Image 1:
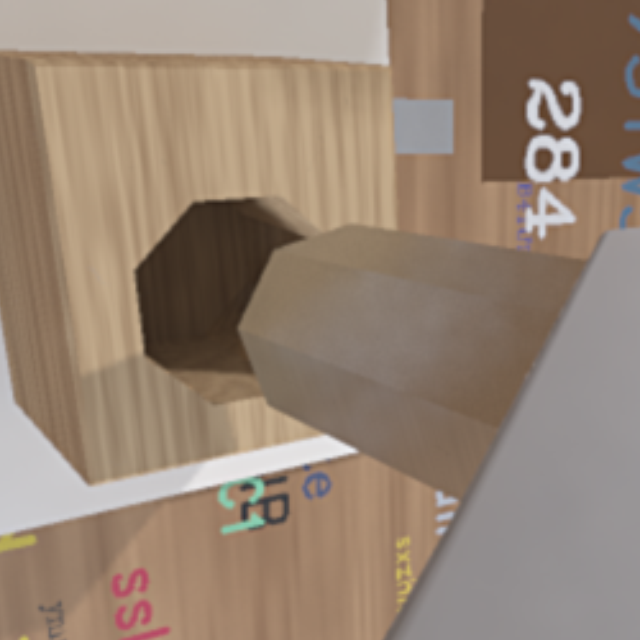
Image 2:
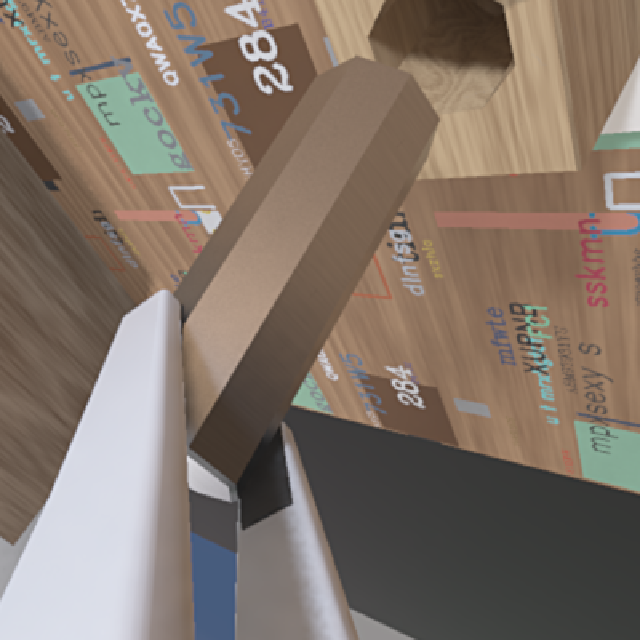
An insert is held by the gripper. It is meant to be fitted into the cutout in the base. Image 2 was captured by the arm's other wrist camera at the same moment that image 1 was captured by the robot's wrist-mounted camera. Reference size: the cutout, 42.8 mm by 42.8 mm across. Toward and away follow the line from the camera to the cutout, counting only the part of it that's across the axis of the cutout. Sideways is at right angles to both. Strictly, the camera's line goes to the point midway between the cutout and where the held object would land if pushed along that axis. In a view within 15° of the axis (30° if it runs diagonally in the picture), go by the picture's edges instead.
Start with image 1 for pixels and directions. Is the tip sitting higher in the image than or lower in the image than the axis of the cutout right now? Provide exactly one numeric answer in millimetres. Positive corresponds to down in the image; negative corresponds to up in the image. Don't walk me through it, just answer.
-3.3
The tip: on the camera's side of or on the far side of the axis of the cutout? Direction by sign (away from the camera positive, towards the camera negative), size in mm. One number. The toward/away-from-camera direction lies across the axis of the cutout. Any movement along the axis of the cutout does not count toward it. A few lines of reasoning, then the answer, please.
Image 1: tip at (342, 328), cutout at (247, 300)
Image 2: tip at (374, 115), cutout at (438, 50)
Let g be the gap along the axis, d the offset away from image 1's camera, and s the offset downward in image 1
s ≈ -3.3 mm
In image 1 it looks 17.3 mm out along the axis: 0.4 g + 0.92 d + 0.02 s = 17.3
In image 2 it looks 22.3 mm out along the axis: 0.62 g + 0.2 d - 0.76 s = 22.3
Solving: g = 30.0 mm, d = 5.8 mm
Answer: 5.8
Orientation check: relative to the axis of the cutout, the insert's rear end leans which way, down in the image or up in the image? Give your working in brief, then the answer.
Tip at (342, 328)
50 mm back along its center line: (480, 373)
If it were straight, that would be at (482, 395)
The difference has a component of 18.7 px up in the image
At about 6.26 px/mm, that's 18.7 / 6.26 = 3.0 mm
Its rear end leans asin(3.0 / 50) = 3° that way, so its tip points down in the image
Answer: Up
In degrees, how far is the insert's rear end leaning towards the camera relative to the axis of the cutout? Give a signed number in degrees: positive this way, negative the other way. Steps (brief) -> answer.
If it were straight, the insert would be seen about 28° from end-on
It's seen about 26° from end-on
Its rear end leans 28 - 26 = 2° towards the camera, so its tip points away from the camera
Answer: 2
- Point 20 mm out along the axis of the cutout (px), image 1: (287, 320)
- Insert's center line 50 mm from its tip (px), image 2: (297, 242)
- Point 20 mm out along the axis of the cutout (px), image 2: (409, 91)
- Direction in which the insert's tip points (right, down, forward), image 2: [0.49, -0.82, 0.30]
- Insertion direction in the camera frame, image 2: [0.53, -0.77, 0.34]
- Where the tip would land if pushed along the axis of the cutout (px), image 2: (417, 53)
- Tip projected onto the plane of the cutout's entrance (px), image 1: (278, 298)
